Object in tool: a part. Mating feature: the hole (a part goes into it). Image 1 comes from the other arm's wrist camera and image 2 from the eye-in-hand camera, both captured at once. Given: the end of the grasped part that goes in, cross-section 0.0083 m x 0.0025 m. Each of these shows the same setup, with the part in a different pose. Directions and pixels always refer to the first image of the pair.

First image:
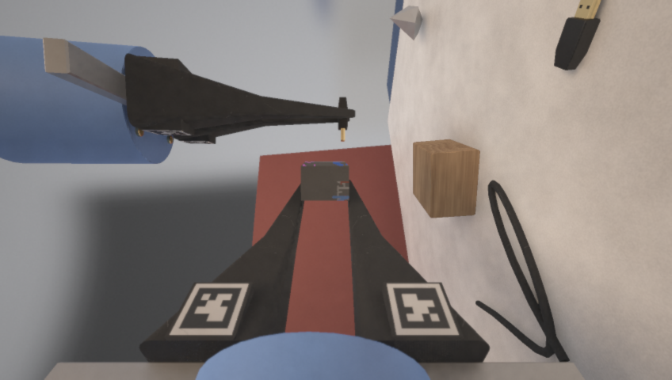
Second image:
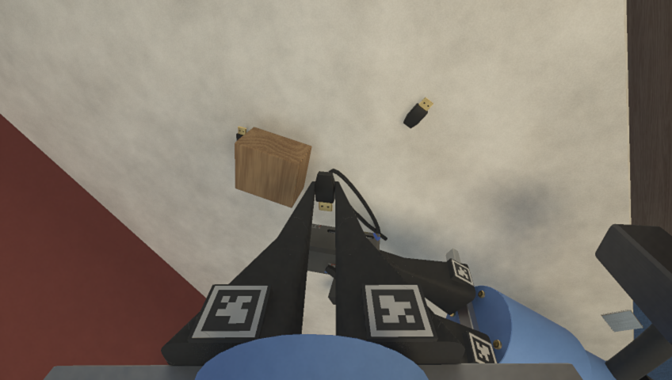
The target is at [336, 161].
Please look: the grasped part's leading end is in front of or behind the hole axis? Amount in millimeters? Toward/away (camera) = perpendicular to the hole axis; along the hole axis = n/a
behind, 6 mm
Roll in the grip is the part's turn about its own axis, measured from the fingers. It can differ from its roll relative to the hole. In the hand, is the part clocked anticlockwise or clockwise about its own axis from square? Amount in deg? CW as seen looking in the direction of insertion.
clockwise, 12°
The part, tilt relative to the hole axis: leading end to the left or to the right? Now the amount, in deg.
0°
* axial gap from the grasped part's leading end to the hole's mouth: 12 mm

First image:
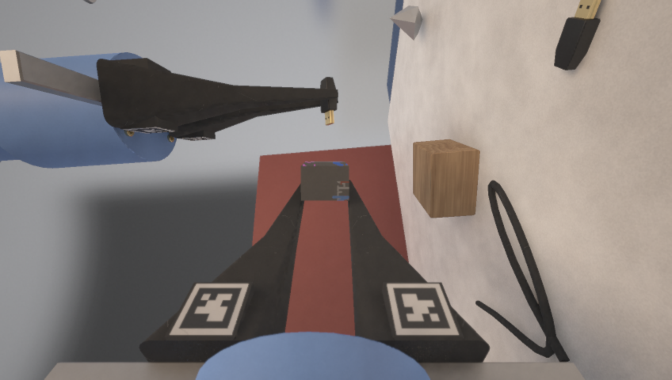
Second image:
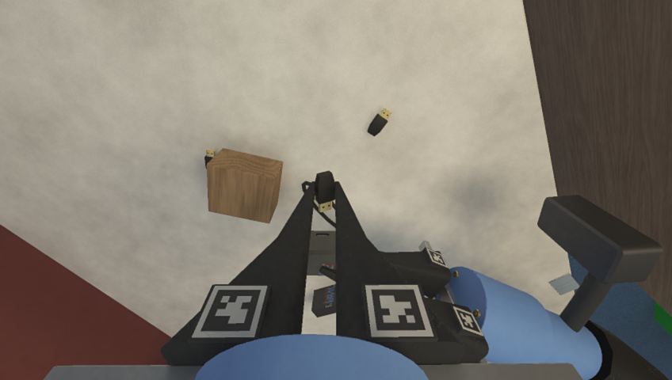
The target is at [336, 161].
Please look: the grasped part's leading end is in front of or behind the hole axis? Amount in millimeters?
in front, 2 mm
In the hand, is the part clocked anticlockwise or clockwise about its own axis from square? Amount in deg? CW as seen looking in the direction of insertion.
anticlockwise, 27°
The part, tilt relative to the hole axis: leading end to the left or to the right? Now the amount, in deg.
right, 4°
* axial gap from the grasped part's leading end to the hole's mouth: 21 mm

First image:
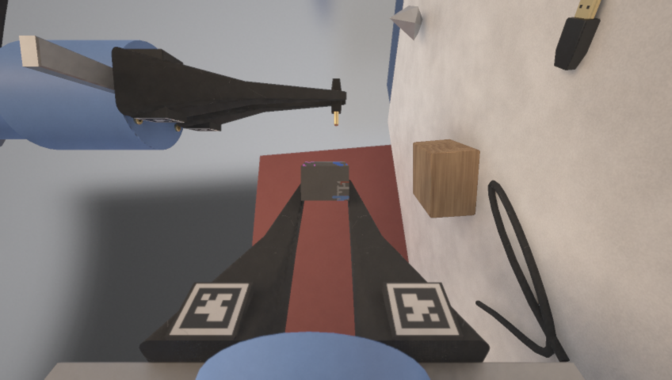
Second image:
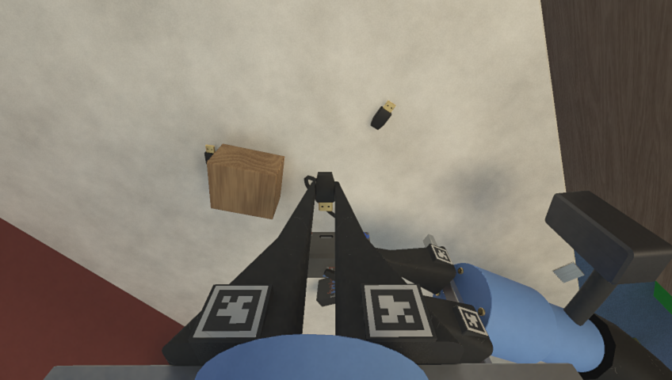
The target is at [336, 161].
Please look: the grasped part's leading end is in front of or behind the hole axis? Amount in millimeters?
0 mm
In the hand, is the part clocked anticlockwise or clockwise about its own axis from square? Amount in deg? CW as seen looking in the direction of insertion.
0°
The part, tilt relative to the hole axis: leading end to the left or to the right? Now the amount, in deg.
0°
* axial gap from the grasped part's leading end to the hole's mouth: 20 mm

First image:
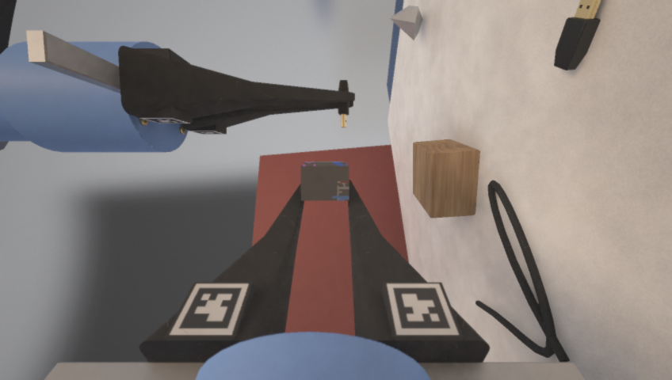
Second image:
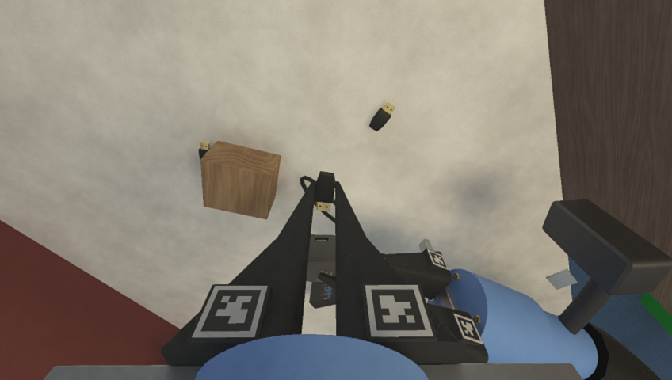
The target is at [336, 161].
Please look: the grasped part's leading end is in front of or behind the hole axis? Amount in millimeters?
in front, 1 mm
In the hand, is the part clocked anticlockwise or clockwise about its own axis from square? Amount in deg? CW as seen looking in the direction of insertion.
clockwise, 5°
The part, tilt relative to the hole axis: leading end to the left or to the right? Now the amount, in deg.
0°
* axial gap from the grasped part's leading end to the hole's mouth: 19 mm

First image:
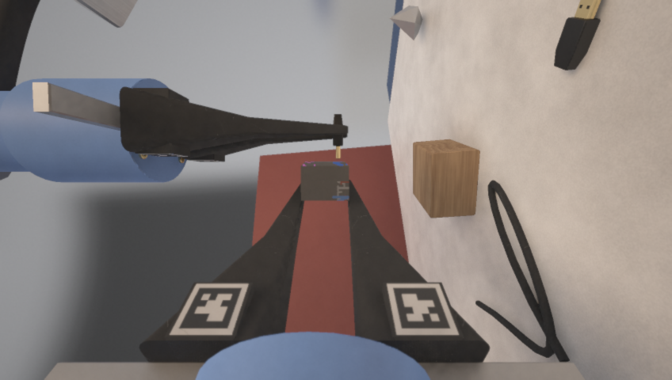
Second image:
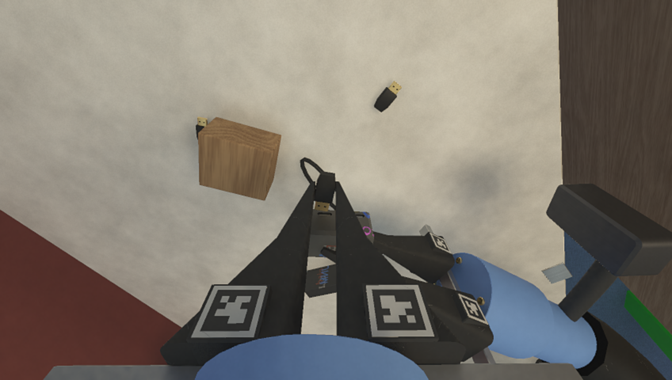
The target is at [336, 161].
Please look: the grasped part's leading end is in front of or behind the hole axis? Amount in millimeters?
behind, 2 mm
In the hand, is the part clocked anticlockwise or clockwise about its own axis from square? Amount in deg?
0°
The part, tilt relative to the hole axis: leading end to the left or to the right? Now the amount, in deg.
0°
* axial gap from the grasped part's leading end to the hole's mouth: 2 mm

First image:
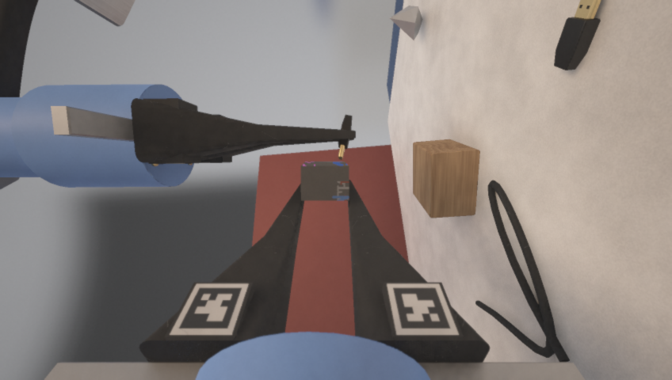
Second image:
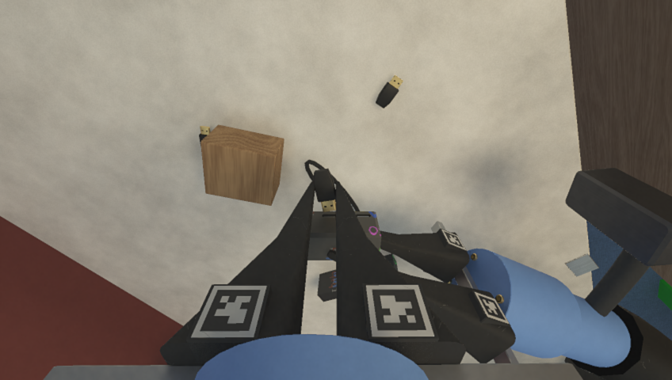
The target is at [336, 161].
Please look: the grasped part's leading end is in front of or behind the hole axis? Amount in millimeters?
0 mm
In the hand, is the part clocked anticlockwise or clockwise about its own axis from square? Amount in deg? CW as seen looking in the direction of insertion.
clockwise, 4°
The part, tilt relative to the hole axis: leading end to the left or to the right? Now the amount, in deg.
left, 11°
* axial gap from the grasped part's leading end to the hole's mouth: 2 mm
